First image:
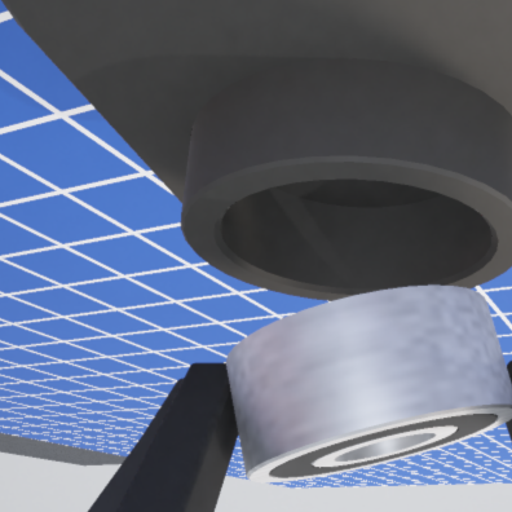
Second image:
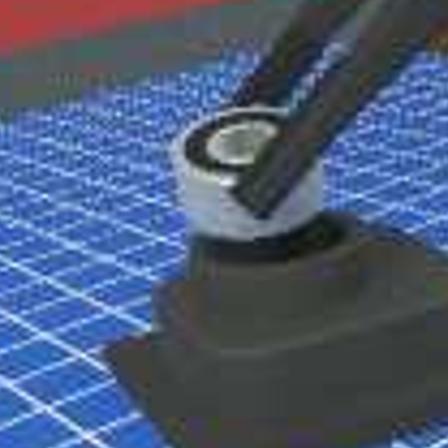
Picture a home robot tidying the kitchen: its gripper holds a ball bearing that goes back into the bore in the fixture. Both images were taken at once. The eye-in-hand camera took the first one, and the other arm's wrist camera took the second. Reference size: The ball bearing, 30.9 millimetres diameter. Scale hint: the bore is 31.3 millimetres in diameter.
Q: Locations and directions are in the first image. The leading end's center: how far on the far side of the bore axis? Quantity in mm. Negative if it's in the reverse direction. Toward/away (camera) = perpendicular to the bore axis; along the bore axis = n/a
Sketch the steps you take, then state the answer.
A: The first image: leading end at (359, 338), bore at (356, 247)
The second image: leading end at (252, 198), bore at (276, 238)
Let g be the gap along the axis, d the offset away from the first image's camera, and s the offset to the right in the first image
s ≈ 0.7 mm
In the first image it looks 10.6 mm out along the axis: 0.92 g + 0.4 d = 10.6
In the second image it looks -3.9 mm across the axis (right is positive): -0.99 d + 0.14 s = -3.9
Solving: g = 9.8 mm, d = 4.0 mm
Answer: 4.0
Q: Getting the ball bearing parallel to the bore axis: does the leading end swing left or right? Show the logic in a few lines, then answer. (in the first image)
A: Leading end at (359, 338)
10 mm back along its center line: (379, 421)
If it were straight, that would be at (356, 423)
The difference has a component of 22.7 px right
At about 8.88 px/mm, that's 22.7 / 8.88 = 2.6 mm
Its back end leans asin(2.6 / 10) = 15° that way, so its leading end points left
Answer: right
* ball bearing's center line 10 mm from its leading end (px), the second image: (248, 155)
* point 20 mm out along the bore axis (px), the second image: (264, 145)
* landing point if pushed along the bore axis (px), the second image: (259, 242)
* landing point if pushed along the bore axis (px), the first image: (361, 260)
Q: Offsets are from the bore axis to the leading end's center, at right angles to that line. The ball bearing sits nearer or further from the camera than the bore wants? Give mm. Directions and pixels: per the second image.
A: Nearer, 1.2 mm.
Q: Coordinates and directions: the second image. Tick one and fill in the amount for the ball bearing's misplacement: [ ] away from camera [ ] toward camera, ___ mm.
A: Toward camera, 1.2 mm
